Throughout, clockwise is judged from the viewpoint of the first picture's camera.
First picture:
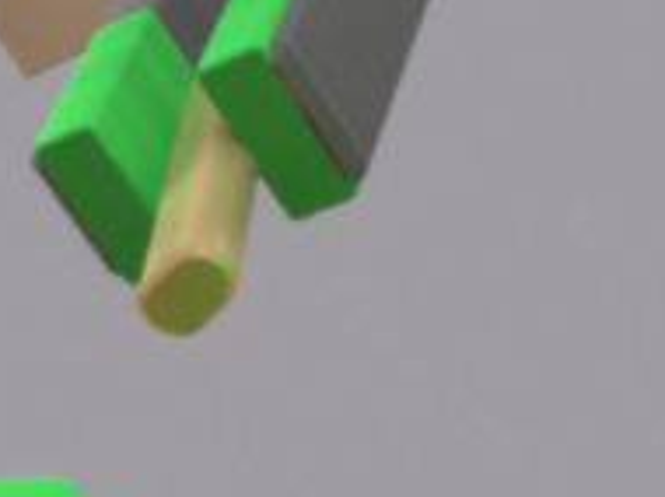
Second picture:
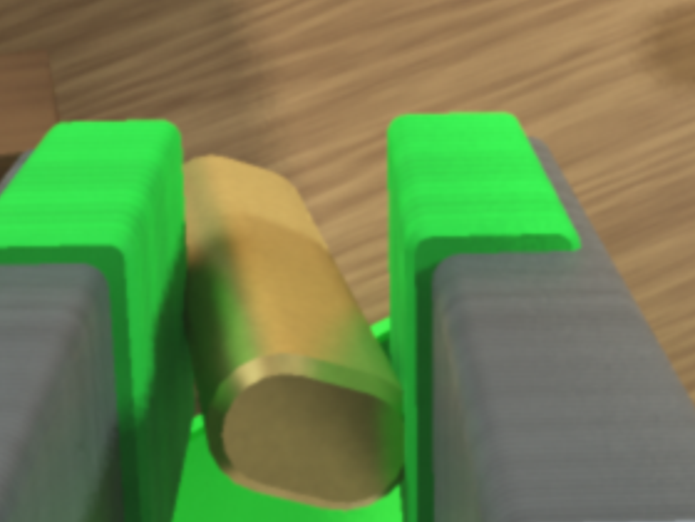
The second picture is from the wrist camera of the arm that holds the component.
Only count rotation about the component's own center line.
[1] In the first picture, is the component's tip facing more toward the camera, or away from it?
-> Toward
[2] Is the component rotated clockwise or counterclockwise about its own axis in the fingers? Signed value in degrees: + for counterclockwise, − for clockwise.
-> +21
